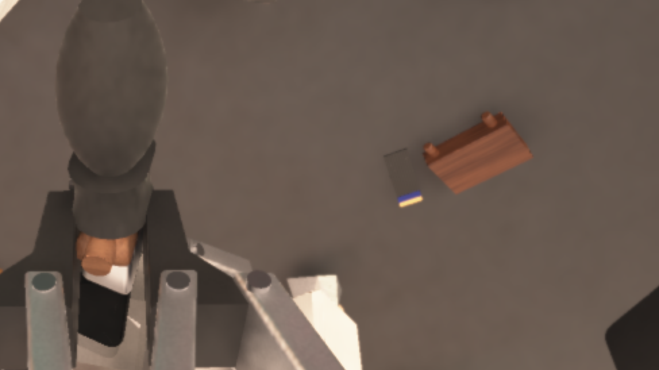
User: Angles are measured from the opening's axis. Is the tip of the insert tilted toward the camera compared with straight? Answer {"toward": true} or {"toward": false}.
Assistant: {"toward": true}
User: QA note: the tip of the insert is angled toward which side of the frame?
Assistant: Right
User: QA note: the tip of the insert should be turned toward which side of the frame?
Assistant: Left
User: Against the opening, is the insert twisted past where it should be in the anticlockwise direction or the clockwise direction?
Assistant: clockwise
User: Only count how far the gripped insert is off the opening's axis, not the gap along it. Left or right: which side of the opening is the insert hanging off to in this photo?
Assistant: right
